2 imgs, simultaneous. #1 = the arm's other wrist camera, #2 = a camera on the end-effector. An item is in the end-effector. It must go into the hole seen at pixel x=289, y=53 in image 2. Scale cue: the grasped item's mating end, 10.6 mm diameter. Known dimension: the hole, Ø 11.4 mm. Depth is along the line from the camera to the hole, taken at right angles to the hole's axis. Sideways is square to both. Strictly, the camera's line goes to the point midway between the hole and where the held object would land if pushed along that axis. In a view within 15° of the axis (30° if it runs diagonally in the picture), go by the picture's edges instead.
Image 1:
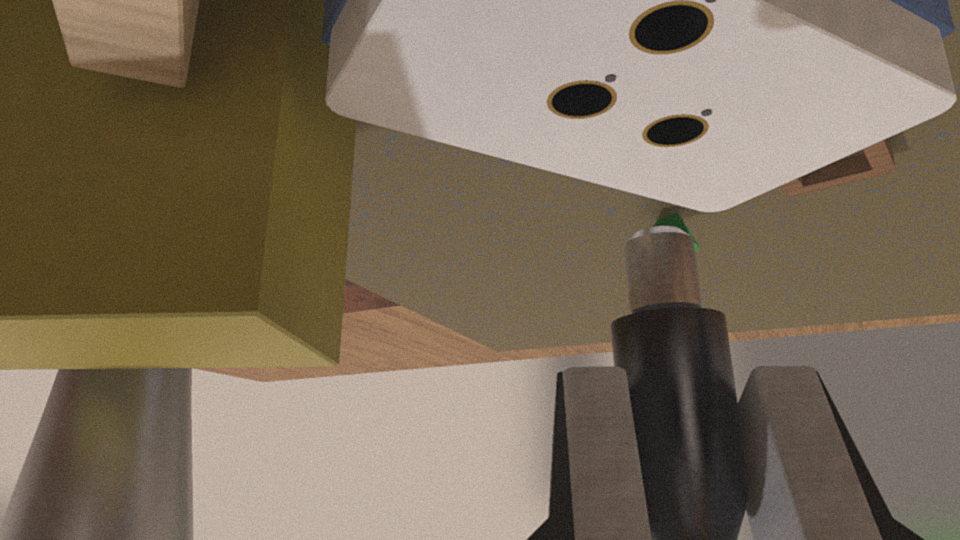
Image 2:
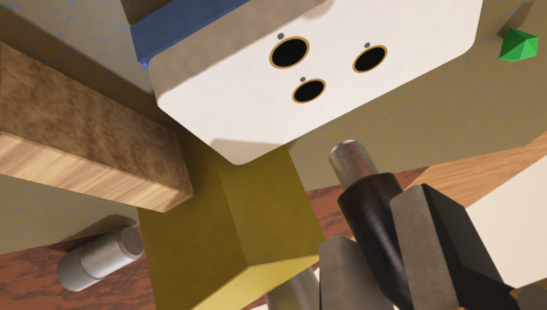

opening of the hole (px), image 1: (670, 28)
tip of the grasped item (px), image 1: (657, 235)
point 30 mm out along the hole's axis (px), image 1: (688, 200)
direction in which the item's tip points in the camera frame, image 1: [-0.02, -0.95, 0.32]
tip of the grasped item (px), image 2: (343, 147)
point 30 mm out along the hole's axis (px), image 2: (328, 132)
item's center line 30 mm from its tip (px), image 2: (395, 244)
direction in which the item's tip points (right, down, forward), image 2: [-0.35, -0.81, 0.47]
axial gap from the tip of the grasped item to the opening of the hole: 32 mm
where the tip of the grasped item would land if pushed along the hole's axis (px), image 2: (302, 66)
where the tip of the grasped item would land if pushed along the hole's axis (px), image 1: (642, 60)
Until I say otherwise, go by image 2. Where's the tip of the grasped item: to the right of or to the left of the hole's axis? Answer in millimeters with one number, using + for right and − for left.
2
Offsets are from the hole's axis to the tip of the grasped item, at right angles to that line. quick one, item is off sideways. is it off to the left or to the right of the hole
to the right
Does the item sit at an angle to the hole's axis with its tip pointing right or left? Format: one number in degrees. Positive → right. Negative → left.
-1
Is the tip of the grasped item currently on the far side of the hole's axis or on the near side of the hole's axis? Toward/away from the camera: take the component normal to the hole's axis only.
far side
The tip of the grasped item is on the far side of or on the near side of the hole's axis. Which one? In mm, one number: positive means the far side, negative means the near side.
9
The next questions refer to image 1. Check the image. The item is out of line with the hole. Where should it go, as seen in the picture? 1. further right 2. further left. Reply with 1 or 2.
1
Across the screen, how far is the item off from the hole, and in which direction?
5 mm to the left
